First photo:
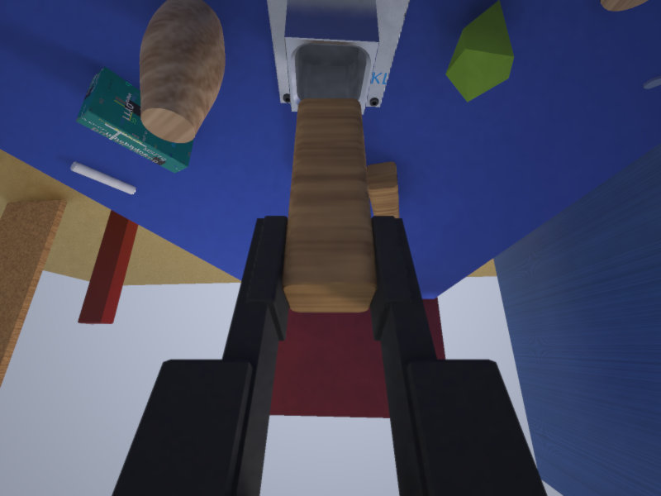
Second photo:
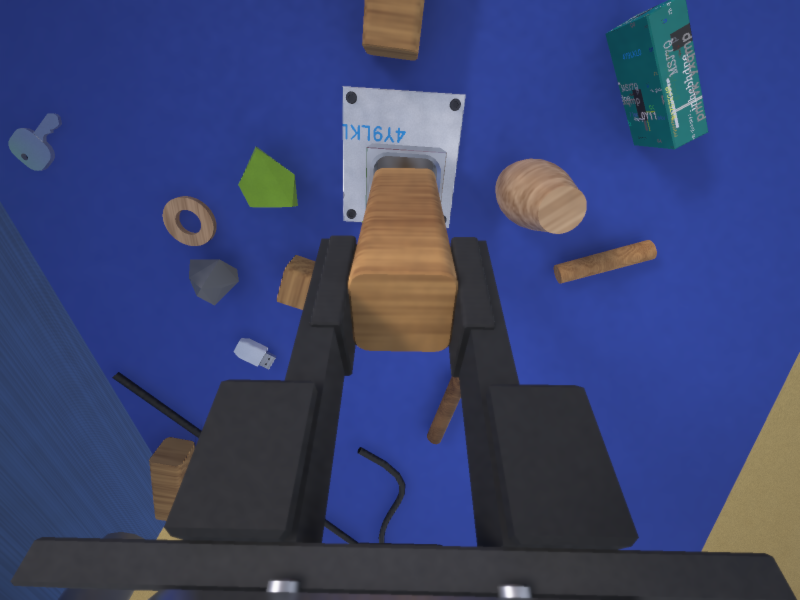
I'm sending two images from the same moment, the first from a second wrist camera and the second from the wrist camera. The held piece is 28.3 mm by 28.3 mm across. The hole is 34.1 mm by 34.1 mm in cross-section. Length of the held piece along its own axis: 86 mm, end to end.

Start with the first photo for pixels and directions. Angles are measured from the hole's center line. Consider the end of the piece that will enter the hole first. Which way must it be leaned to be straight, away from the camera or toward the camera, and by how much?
Toward the camera, 10°
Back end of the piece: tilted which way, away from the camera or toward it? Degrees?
Toward the camera, 10°
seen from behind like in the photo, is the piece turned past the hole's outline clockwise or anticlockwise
anticlockwise
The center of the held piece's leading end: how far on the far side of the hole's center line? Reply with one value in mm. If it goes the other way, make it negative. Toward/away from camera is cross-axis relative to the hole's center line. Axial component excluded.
1
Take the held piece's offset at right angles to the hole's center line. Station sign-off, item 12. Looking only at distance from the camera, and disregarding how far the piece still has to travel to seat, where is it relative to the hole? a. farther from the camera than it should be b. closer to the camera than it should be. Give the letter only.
a
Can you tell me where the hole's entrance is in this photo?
(329, 81)
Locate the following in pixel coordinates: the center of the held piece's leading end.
(329, 125)
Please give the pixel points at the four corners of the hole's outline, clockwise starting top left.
(293, 46), (369, 50), (358, 109), (297, 107)
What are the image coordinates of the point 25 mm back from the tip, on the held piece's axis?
(329, 163)
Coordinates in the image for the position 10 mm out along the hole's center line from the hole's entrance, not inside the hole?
(329, 96)
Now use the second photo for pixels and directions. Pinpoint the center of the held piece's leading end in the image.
(404, 198)
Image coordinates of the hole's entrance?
(404, 191)
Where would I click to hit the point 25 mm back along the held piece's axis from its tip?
(403, 220)
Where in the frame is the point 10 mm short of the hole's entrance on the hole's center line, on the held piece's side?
(404, 194)
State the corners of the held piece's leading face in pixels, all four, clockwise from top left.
(374, 168), (434, 169), (431, 224), (376, 224)
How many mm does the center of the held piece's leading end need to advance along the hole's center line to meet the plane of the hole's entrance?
26 mm
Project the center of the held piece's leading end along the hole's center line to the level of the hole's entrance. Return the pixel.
(404, 188)
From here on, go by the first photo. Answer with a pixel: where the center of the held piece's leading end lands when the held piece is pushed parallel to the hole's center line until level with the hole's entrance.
(329, 84)
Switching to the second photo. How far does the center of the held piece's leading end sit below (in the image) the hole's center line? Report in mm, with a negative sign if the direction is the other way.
-1
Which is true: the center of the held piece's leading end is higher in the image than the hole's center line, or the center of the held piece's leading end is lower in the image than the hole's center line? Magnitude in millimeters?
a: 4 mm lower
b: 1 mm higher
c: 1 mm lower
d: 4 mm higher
b
